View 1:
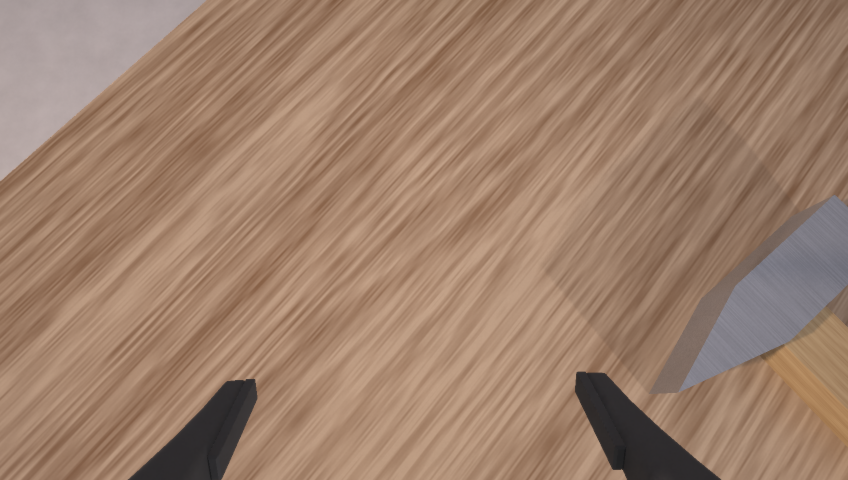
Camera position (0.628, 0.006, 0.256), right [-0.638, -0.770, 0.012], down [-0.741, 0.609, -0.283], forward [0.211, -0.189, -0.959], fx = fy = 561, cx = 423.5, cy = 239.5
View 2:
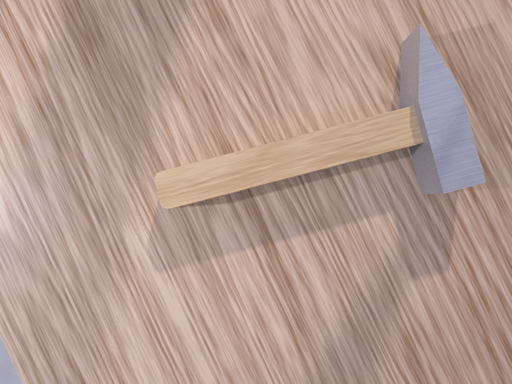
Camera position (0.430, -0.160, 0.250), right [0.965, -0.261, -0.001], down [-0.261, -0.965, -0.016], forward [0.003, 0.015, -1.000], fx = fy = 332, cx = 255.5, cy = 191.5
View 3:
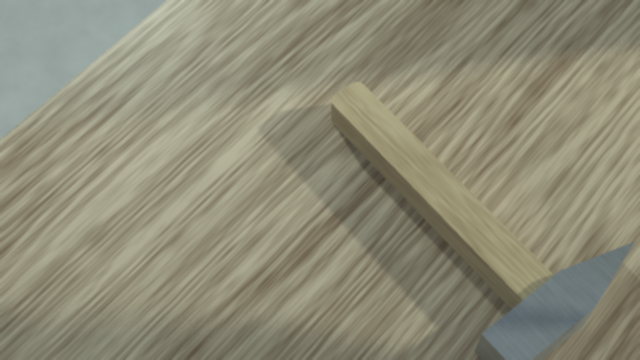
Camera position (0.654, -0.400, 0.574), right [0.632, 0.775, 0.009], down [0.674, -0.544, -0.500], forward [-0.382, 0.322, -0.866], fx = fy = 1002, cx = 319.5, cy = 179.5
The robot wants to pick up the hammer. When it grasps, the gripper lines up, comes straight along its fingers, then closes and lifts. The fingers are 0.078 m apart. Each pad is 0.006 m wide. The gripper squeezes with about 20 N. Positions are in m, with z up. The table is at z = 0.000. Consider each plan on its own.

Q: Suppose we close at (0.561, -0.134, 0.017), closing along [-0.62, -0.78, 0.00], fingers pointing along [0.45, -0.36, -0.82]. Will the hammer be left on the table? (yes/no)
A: yes

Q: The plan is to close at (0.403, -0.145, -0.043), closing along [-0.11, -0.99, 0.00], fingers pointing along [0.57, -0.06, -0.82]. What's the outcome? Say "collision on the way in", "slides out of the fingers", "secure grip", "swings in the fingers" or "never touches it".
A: collision on the way in

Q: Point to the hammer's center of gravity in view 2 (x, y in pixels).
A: (420, 129)
